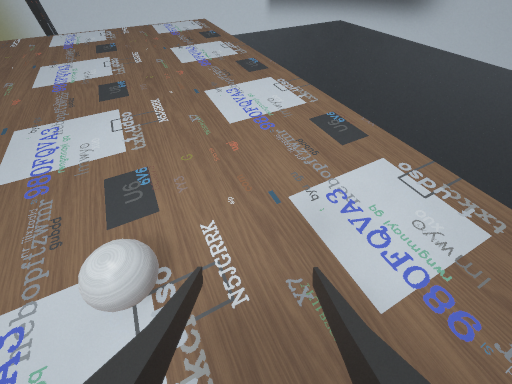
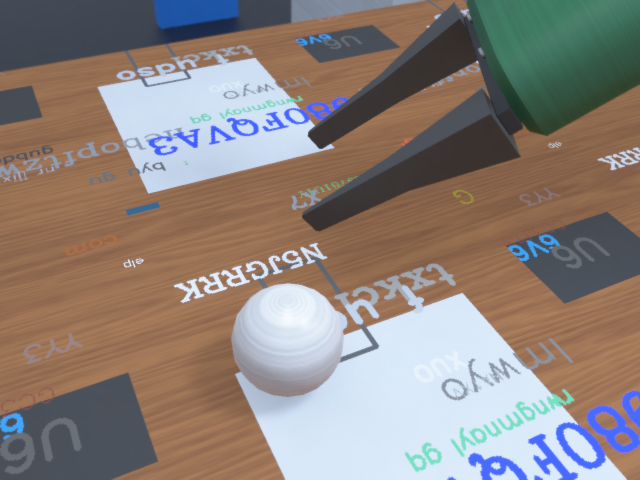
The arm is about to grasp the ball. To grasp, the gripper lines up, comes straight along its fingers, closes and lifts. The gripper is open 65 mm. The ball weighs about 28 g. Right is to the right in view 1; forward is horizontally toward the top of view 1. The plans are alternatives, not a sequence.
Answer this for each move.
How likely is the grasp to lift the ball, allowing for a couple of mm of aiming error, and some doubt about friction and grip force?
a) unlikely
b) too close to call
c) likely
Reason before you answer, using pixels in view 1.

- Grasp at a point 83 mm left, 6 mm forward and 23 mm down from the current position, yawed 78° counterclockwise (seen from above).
Open fingertips: (106, 333) and (160, 238)
Their height above the table: 13 mm
Way in: clear.
The fingers overlap it by 22 mm from their tips.
Width at the pads: 42 mm
Once gripped, the pads press on it about 10° from head-on.
Weight: about 28 g
Center of mass: (121, 273)
The pads can hold that.
Answer: c

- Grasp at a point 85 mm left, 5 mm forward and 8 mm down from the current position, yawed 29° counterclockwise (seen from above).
Open fingertips: (64, 299) and (174, 249)
Their height above the table: 28 mm
Way in: clear.
The fingers overlap it by 16 mm from their tips.
Width at the pads: 41 mm
Once gripped, the pads press on it about 20° from head-on.
Weight: about 28 g
Center of mass: (121, 273)
The pads can hold that.
Answer: c
